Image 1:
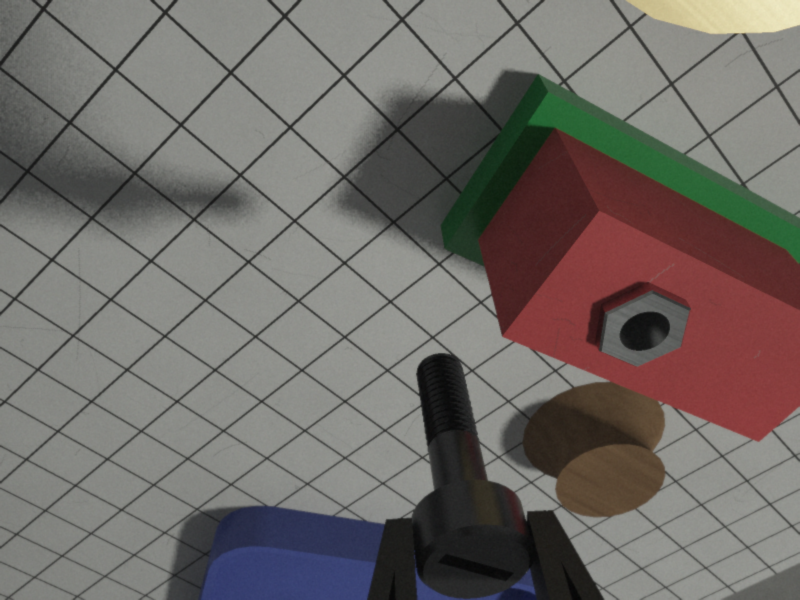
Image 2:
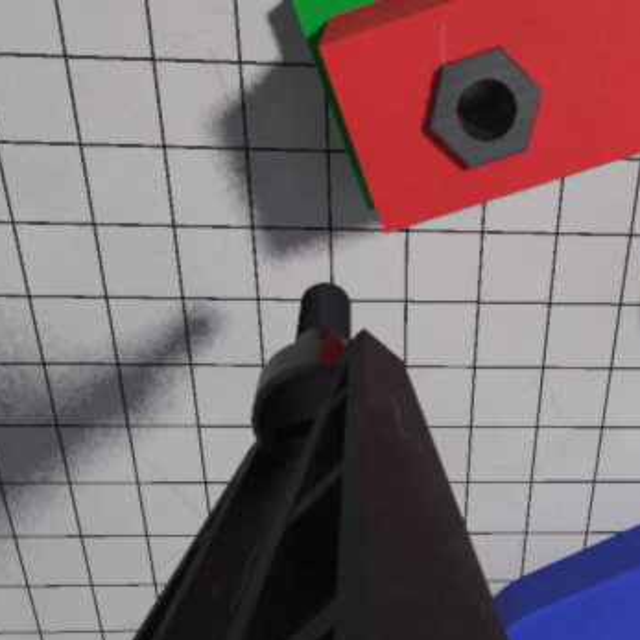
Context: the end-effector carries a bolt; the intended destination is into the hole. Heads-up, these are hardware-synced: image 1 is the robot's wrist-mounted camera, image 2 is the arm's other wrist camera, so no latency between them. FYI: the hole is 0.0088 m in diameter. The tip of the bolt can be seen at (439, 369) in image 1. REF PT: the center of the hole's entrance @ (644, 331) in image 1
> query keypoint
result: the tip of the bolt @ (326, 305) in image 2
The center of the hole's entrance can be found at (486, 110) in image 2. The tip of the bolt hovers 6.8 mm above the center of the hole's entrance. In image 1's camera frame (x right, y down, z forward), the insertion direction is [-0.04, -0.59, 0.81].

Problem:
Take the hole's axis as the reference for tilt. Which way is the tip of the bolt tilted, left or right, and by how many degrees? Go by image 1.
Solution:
Left, 2.1 degrees
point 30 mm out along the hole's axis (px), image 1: (709, 462)
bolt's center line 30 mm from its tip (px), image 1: (466, 516)
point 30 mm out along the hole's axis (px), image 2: (511, 165)
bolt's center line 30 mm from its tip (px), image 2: (318, 394)
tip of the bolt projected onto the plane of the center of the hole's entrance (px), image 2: (328, 289)
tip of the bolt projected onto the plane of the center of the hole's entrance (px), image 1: (435, 344)
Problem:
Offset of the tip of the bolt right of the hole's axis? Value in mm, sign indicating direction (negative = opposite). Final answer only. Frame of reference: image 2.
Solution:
-25.7
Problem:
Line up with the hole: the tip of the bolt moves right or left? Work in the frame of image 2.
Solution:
right
